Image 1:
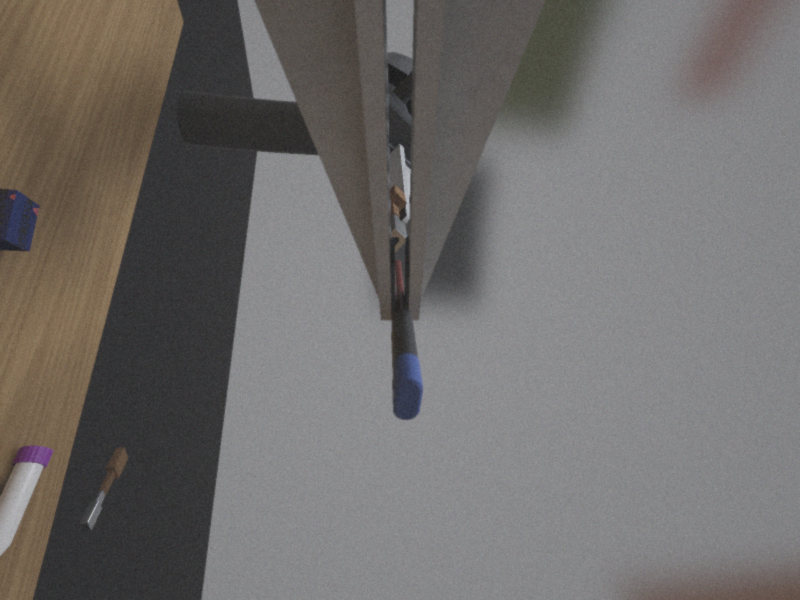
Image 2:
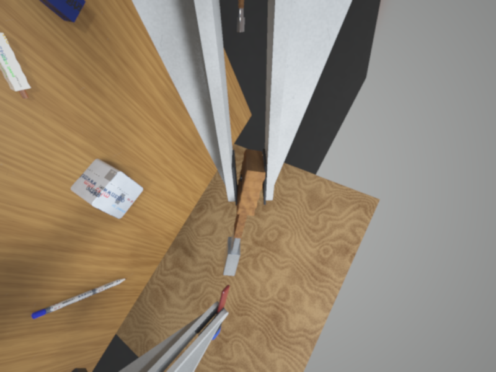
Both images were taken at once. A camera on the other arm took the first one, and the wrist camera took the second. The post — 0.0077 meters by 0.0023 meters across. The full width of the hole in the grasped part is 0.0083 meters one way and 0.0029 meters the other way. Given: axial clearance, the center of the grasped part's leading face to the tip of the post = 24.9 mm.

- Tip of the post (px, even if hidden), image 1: (396, 268)
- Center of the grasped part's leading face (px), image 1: (391, 244)
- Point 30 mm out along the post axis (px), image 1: (394, 242)
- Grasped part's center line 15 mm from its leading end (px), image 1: (391, 233)
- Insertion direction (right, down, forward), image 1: [0.04, 0.45, -0.89]
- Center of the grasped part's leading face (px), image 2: (228, 266)
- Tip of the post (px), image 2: (225, 288)
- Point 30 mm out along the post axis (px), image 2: (232, 262)
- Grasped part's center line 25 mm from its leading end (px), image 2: (235, 241)
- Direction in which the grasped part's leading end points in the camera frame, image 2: [-0.19, 0.78, 0.59]
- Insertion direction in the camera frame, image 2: [-0.19, 0.78, 0.59]
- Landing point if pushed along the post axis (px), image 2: (223, 287)
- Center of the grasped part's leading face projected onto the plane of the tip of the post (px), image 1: (393, 266)

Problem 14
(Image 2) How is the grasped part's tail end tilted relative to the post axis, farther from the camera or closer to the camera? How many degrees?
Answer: 0 degrees

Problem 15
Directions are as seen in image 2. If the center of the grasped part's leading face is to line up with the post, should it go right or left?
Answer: Right

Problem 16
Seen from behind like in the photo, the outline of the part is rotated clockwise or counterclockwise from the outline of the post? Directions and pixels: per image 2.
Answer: counterclockwise

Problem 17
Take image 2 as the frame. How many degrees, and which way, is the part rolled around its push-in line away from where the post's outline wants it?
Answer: 37° counterclockwise.
